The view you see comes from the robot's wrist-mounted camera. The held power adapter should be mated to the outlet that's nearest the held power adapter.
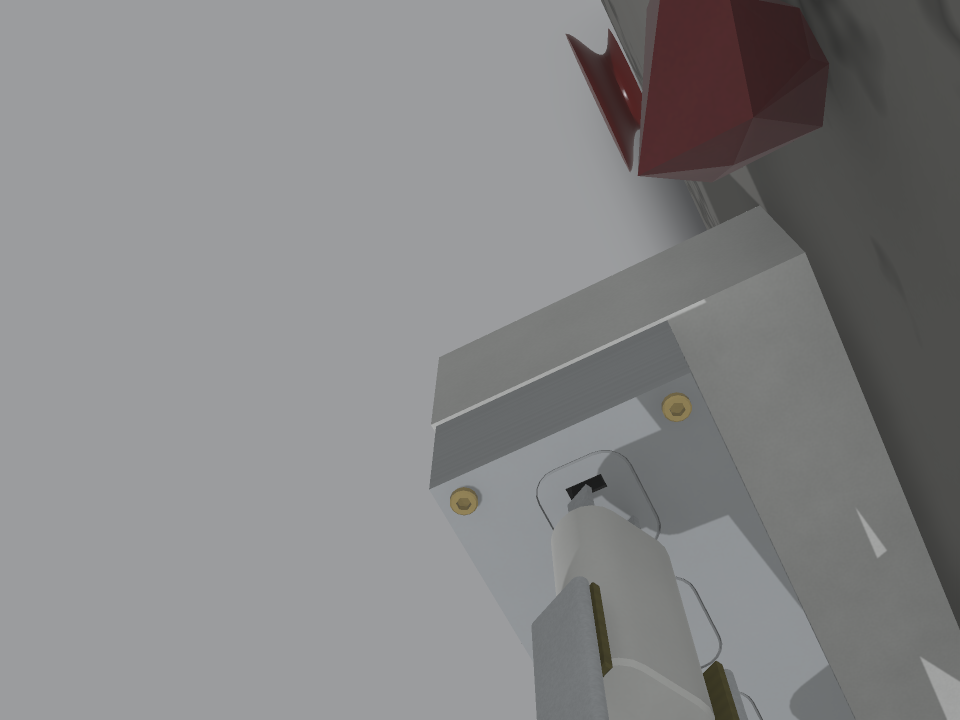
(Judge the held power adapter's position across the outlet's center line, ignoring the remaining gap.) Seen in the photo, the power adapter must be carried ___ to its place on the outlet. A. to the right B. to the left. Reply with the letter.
B
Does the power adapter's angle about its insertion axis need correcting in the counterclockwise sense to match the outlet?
No.
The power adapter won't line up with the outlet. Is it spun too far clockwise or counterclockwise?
It's spun 26.9° too far counterclockwise.
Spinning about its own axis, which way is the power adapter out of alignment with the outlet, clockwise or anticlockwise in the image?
It's out anticlockwise.
